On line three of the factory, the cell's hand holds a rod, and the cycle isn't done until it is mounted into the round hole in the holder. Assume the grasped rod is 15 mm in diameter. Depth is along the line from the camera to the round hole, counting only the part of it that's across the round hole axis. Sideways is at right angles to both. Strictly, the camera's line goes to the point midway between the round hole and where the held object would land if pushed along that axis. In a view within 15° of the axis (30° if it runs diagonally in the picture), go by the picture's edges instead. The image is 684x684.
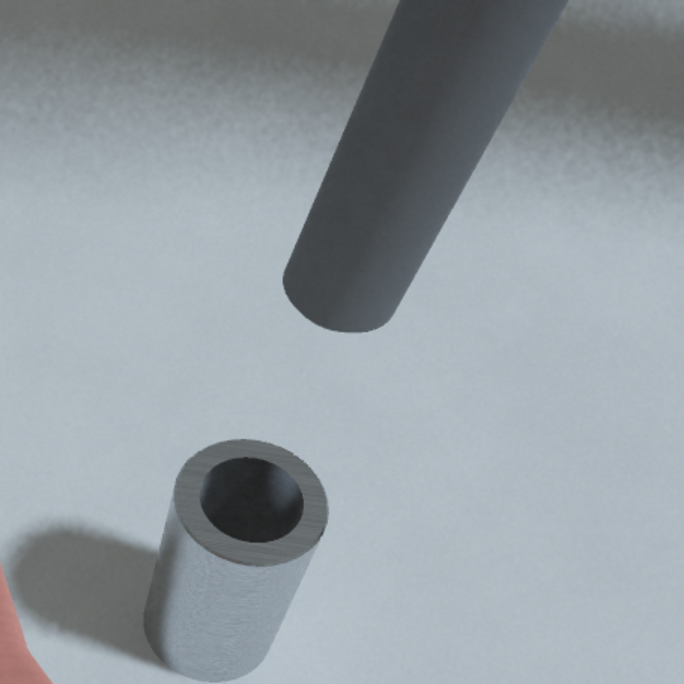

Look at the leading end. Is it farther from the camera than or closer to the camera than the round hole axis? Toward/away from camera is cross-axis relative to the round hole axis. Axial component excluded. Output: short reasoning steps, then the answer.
Leading end at [334, 300], round hole at [251, 499]
Gap along the axis ≈ 44.9 mm
Pushed straight in, it lands at [263, 496]
Its miss has a component of 5.7 px farther from the camera
Scale that way ≈ 4.94 px/mm
Offset = 5.7 / 4.94 = 1.2 mm
Answer: farther
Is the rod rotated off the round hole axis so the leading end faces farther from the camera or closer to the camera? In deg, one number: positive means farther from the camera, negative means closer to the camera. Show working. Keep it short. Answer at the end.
If it were straight, the rod would be seen about 47° from end-on
It's seen about 50° from end-on
Its back end leans 50 - 47 = 3° farther from the camera, so its leading end points closer to the camera
Answer: -3
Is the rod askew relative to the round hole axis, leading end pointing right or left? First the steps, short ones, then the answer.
Leading end at [334, 300]
30 mm back along its center line: [433, 98]
If it were straight, that would be at [406, 100]
The difference has a component of 24.3 px right
At about 9.51 px/mm, that's 24.3 / 9.51 = 2.6 mm
Its back end leans asin(2.6 / 30) = 5° that way, so its leading end points left
Answer: left
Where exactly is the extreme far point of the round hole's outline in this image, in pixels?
[265, 460]
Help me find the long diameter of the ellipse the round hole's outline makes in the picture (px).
106 px
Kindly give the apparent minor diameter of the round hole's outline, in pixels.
84 px
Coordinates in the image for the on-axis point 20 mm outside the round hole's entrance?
[278, 422]
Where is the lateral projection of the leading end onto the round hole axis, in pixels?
[319, 302]
